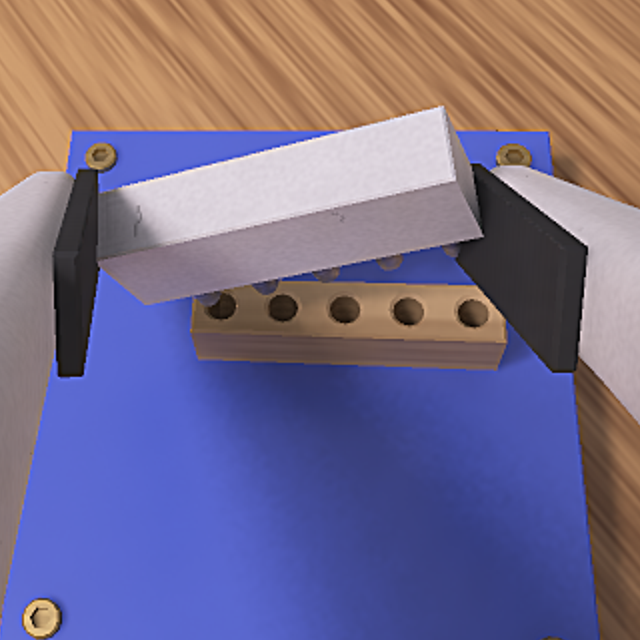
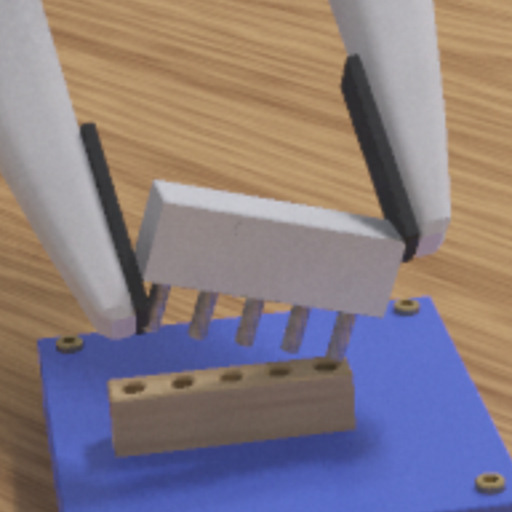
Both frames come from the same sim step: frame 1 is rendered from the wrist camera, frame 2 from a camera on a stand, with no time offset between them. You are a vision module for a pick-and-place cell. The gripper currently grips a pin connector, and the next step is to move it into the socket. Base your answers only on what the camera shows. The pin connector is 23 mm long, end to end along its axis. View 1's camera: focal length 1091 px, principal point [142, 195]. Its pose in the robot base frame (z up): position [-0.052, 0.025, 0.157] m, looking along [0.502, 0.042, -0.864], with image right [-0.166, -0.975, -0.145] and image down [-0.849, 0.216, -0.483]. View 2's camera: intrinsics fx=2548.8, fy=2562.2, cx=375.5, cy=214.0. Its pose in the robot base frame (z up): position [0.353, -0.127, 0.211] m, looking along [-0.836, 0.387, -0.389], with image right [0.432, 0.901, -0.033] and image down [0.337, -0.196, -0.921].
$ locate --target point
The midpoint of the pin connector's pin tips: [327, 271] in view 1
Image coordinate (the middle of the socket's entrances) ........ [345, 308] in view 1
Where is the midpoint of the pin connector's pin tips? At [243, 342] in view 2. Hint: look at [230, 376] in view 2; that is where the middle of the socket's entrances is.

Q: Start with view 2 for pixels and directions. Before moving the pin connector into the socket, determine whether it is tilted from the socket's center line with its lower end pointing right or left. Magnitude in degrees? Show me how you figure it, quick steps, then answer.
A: Lower end at [243, 342]
20 mm back along its center line: [275, 229]
If it were straight, that would be at [236, 228]
The difference has a component of 38.8 px right
At about 6.27 px/mm, that's 38.8 / 6.27 = 6.2 mm
Its back end leans asin(6.2 / 20) = 18° that way, so its lower end points left
Final answer: 18° left
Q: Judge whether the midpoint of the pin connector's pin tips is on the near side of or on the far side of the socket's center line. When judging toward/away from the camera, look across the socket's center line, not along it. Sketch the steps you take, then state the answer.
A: View 2: lower end at [243, 342], socket at [230, 376]
View 1: lower end at [327, 271], socket at [345, 308]
Let g be the gap along the axis, d the offset away from view 2's camera, and s the offset to the right in view 2
s ≈ 2.5 mm
In view 2 it looks 5.2 mm out along the axis: 0.9 g + 0.44 d = 5.2
In view 1 it looks 4.5 mm out along the axis: 0.39 g - 0.92 d + 0.07 s = 4.5
Solving: g = 6.7 mm, d = -1.9 mm
Final answer: Near side
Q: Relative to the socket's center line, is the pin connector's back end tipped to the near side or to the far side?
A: Far side
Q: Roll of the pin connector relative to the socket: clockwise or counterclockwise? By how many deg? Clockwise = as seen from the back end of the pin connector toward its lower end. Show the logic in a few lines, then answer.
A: Across its lower end, its midline runs from [140, 327] to [343, 357]
Matched to the socket, that would run from [139, 323] to [345, 361]
So it's rolled about 5° counterclockwise
Final answer: 5° counterclockwise
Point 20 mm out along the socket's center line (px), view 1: [348, 238]
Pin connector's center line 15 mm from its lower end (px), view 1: [285, 219]
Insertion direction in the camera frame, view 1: [0.14, 0.48, 0.86]
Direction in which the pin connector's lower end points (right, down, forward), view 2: [-0.27, 0.91, 0.31]
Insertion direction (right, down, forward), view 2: [0.03, 0.92, 0.39]
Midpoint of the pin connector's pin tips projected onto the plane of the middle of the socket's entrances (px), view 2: [245, 379]
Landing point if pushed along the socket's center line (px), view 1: [327, 293]
